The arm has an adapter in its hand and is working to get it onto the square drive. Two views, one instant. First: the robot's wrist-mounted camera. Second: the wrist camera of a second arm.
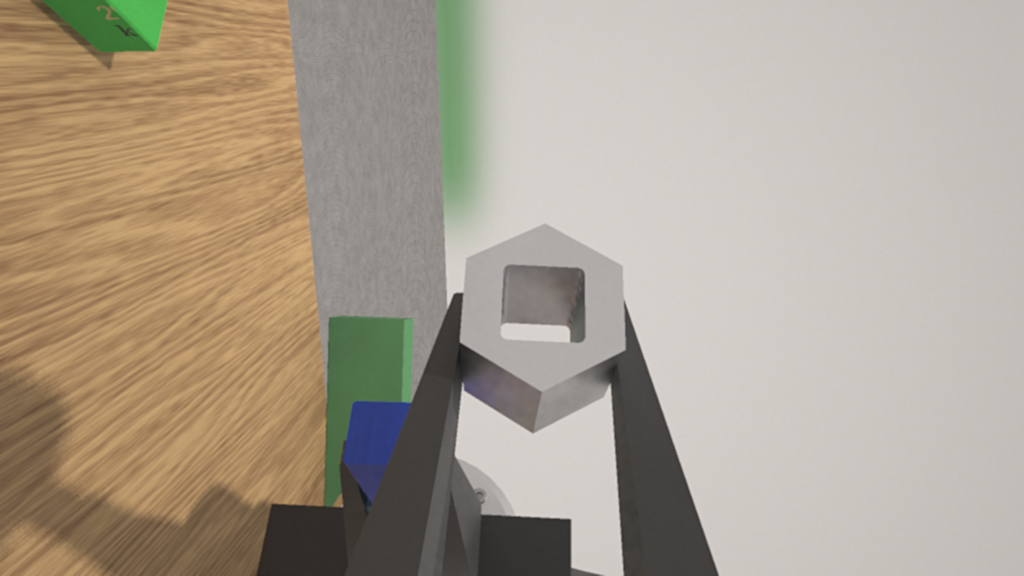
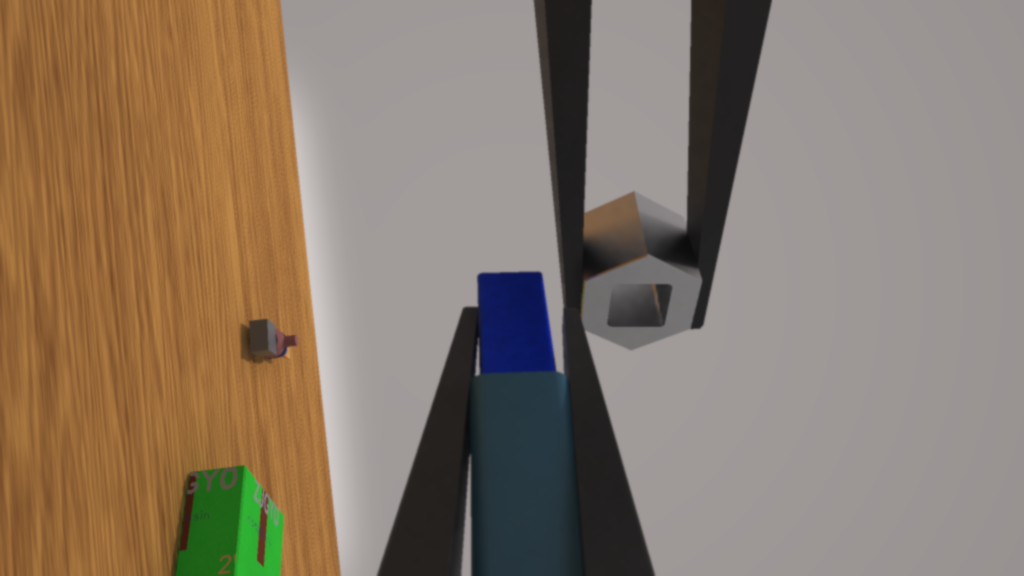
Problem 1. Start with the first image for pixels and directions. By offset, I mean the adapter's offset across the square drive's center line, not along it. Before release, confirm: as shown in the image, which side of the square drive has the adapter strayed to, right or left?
Right
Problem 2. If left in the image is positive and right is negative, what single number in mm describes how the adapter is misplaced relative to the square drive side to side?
-31.3 mm
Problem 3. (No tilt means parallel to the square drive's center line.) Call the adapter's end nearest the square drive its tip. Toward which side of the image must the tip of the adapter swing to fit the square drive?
Right
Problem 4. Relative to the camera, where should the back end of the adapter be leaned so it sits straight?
Away from the camera
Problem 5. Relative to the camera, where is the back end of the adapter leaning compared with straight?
Toward the camera
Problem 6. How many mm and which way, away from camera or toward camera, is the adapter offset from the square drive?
3.4 mm away from the camera.
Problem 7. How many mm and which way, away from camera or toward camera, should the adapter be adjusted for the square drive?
3.4 mm toward the camera.
